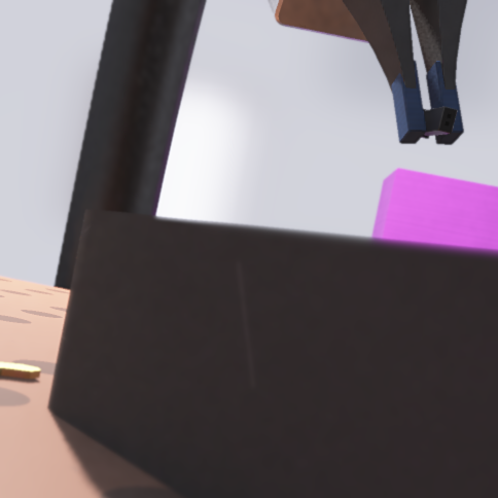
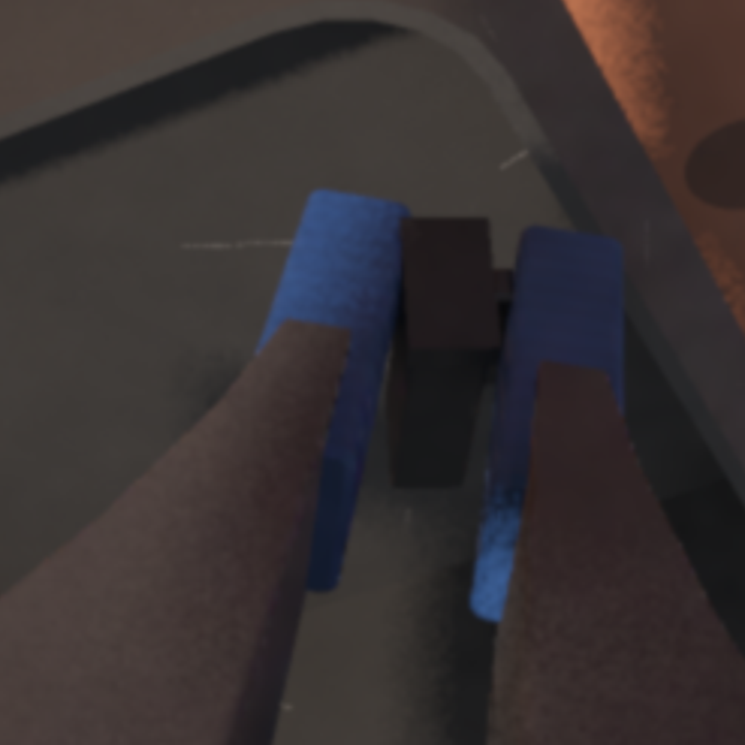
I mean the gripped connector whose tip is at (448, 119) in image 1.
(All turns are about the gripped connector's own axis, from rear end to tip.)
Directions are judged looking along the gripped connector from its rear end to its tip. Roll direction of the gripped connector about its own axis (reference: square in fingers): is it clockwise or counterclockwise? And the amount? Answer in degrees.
11.7 degrees counterclockwise
